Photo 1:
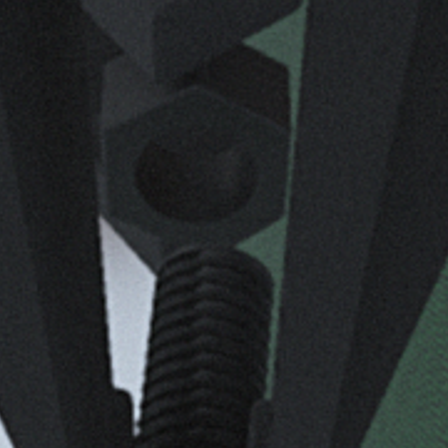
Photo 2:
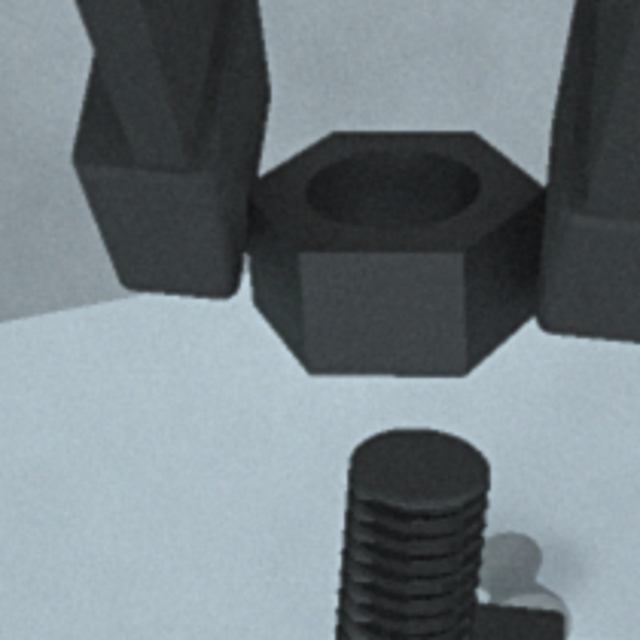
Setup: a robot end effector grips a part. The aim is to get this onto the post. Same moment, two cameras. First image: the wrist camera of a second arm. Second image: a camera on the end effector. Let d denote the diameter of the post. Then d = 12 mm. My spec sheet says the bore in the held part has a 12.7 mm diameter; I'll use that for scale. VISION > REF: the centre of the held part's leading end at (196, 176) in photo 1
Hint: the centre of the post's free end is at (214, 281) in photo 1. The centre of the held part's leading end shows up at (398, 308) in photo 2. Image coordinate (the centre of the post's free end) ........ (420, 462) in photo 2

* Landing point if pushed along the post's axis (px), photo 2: (384, 479)
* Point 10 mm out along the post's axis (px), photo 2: (430, 353)
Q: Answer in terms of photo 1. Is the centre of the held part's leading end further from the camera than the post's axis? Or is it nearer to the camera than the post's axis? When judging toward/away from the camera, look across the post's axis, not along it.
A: Further
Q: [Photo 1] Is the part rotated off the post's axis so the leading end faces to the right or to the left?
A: Right
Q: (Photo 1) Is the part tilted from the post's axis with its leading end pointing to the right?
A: Yes
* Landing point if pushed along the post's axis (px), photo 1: (183, 295)
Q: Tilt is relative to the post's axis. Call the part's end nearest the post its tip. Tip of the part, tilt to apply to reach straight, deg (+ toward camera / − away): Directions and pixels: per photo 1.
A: -7°
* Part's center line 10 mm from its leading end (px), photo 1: (196, 111)
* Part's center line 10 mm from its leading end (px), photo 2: (393, 190)
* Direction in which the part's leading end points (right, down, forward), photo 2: [0.02, 0.88, 0.48]
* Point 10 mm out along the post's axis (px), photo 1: (222, 200)
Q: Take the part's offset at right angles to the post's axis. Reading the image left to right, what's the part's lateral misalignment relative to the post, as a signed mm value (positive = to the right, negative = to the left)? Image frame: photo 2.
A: -3 mm
